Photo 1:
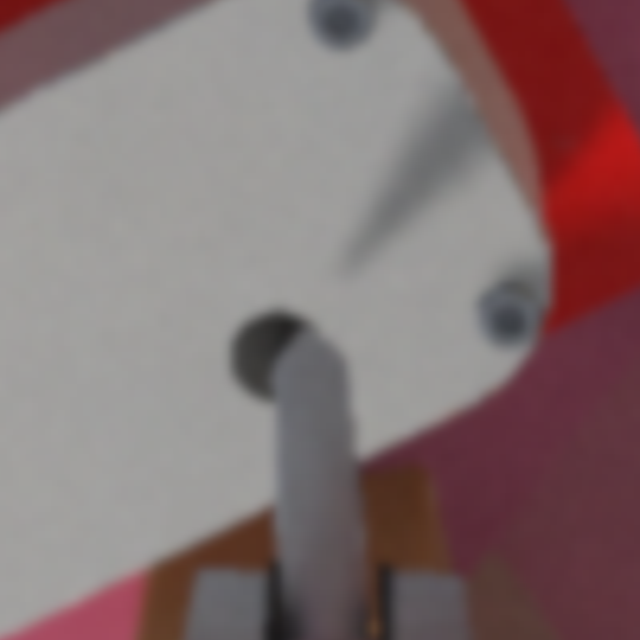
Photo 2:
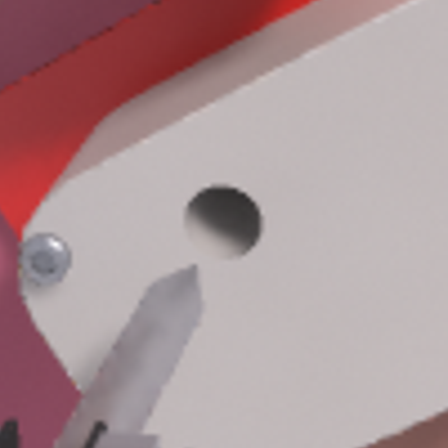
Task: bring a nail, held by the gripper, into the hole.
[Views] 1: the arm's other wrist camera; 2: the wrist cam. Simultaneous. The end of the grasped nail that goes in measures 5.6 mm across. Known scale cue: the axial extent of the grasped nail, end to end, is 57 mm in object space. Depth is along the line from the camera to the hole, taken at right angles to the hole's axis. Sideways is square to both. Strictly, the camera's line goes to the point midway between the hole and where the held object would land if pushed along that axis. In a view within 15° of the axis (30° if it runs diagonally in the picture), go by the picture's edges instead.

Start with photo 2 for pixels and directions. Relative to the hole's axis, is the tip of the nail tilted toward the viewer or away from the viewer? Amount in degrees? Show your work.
Tip at x=194, y=268
20 mm back along its center line: x=141, y=362
If it were straight, that would be at x=150, y=362
The difference has a component of 4.0 px away from the viewer
At about 10.36 px/mm, that's 4.0 / 10.36 = 0.4 mm
Its tail end leans asin(0.4 / 20) = 1° that way, so its tip points toward the viewer
Answer: 1 degree toward

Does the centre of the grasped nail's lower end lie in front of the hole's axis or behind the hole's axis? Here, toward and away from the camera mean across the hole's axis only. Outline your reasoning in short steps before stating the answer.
Photo 2: tip at x=194, y=268, hole at x=222, y=222
Photo 1: tip at x=309, y=330, hole at x=278, y=357
Let g be the gap along the axis, d the offset away from photo 2's camera, and s the offset to the right in photo 2
s ≈ -0.7 mm
In photo 2 it looks 5.0 mm out along the axis: 0.41 g + 0.91 d = 5.0
In photo 1 it looks -2.2 mm out along the axis: 0.41 g - 0.85 d - 0.34 s = -2.2
Solving: g = 2.8 mm, d = 4.2 mm
Answer: Behind

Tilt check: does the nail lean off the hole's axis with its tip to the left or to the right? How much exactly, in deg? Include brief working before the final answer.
Tip at x=194, y=268
20 mm back along its center line: x=141, y=362
If it were straight, that would be at x=150, y=362
The difference has a component of 8.9 px to the left
At about 11.83 px/mm, that's 8.9 / 11.83 = 0.8 mm
Its tail end leans asin(0.8 / 20) = 2° that way, so its tip points to the right
Answer: 2 degrees right
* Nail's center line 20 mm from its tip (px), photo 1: x=315, y=448
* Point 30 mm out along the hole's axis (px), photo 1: x=263, y=546
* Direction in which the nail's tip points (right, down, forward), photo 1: [-0.07, -0.23, 0.97]
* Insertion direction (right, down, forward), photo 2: [0.08, -0.53, 0.84]
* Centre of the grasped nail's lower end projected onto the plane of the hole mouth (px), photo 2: x=199, y=256
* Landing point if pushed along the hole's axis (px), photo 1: x=310, y=314
